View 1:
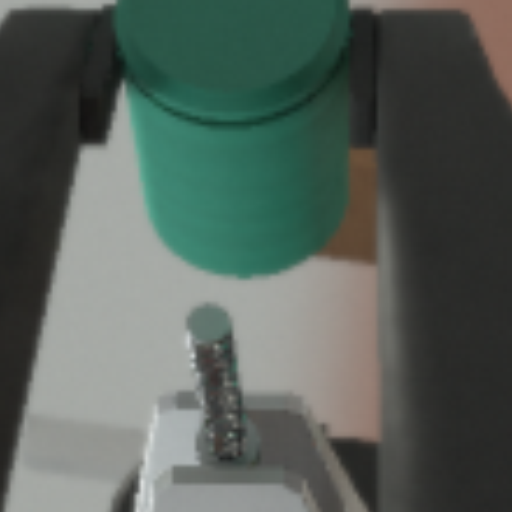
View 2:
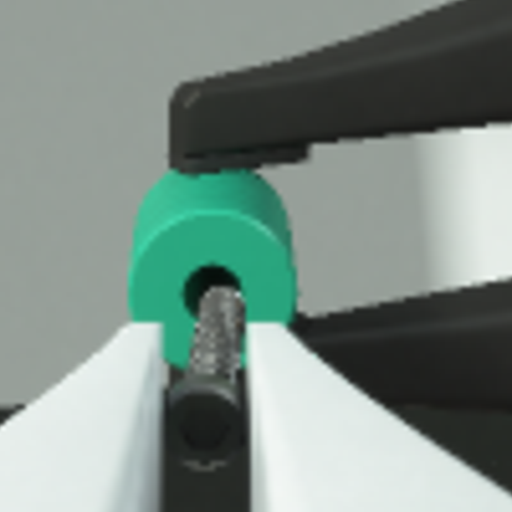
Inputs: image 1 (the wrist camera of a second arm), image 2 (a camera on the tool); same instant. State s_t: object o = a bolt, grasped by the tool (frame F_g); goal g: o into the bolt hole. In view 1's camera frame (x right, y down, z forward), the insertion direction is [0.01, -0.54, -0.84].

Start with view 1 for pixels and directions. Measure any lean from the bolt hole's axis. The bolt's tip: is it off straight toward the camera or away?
Toward, by 2.7°.
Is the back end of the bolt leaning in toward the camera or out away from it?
away
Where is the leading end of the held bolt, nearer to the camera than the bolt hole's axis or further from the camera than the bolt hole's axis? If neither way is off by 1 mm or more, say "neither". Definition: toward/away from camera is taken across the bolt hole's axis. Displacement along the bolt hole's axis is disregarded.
neither
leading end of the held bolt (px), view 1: (208, 323)
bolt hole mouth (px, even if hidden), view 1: (246, 188)
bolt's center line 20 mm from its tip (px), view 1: (221, 407)
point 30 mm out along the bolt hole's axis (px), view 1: (261, 356)
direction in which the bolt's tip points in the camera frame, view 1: [0.00, -0.50, -0.86]
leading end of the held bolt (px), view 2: (222, 309)
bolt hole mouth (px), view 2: (212, 294)
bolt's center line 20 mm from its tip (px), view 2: (211, 377)
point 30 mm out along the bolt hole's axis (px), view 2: (213, 386)
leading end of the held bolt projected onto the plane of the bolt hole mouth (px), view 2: (221, 249)
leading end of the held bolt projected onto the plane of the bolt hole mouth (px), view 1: (191, 197)
